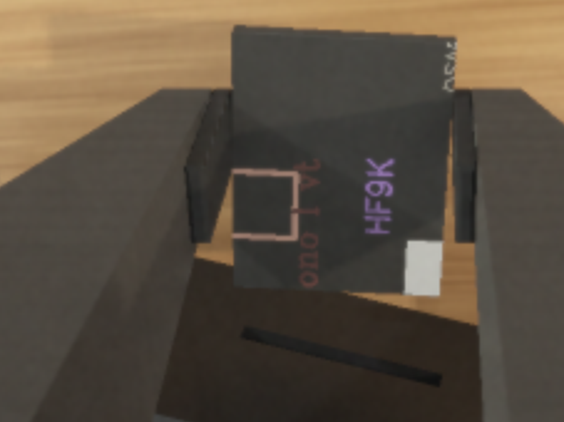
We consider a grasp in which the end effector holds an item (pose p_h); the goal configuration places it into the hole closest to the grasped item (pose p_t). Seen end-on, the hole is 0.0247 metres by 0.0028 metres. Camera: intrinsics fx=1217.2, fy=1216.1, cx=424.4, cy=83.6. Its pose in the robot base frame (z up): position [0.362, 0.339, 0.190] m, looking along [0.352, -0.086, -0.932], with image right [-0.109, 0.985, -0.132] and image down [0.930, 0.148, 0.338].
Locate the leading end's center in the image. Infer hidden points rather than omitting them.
[336, 287]
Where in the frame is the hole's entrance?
[341, 356]
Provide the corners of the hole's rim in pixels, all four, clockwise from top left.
[245, 325], [442, 374], [440, 387], [238, 337]
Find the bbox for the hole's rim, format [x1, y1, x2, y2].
[238, 325, 442, 387]
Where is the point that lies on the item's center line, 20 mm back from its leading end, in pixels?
[341, 134]
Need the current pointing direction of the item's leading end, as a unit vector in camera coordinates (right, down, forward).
[-0.06, 0.92, 0.39]
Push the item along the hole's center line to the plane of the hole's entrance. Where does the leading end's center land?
[324, 351]
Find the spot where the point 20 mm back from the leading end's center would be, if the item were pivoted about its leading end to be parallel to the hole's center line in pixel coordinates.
[367, 134]
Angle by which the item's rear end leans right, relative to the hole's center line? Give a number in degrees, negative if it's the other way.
-8
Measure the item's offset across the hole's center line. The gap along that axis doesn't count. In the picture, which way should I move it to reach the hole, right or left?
right
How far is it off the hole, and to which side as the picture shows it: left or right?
2.1 mm to the left
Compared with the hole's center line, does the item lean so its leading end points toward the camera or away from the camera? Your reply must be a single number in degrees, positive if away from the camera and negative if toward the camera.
2
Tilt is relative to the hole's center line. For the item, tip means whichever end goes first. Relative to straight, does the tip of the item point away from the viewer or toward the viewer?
away
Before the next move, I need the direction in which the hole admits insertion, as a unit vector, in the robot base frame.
[1.00, -0.09, 0.00]
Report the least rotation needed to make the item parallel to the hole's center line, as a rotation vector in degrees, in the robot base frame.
[0, -3, -8]
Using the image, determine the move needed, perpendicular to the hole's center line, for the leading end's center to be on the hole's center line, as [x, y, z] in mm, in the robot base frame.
[0.2, 2.1, 0.1]
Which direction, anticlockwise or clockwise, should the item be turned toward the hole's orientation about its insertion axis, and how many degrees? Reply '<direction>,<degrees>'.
clockwise,8
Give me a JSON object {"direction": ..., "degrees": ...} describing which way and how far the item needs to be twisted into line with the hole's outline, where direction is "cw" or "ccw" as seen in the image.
{"direction": "cw", "degrees": 8}
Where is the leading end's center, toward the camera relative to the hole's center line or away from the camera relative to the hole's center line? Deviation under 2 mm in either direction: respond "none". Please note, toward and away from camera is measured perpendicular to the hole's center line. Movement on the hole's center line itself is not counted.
none
